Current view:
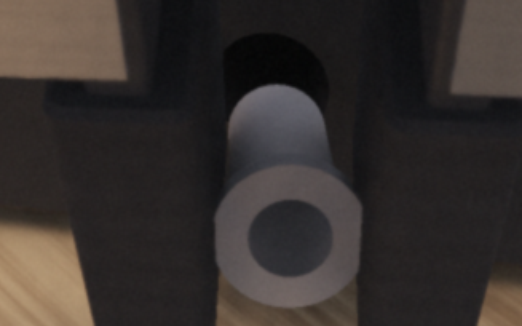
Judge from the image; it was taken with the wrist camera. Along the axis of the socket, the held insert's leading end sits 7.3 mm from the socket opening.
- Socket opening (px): (270, 89)
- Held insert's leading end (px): (277, 132)
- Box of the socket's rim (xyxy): [211, 32, 329, 141]
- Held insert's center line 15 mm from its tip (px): (286, 210)
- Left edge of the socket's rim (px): (211, 78)
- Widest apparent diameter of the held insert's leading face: 96 px
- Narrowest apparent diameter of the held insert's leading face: 92 px
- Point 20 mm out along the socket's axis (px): (249, 220)
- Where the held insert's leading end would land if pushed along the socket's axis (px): (283, 90)
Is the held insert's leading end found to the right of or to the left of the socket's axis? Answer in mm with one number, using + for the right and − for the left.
+1.1
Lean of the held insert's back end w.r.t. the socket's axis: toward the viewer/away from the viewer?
Toward
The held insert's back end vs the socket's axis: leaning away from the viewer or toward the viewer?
Toward
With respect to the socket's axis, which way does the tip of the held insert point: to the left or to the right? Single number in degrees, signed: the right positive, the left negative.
-6
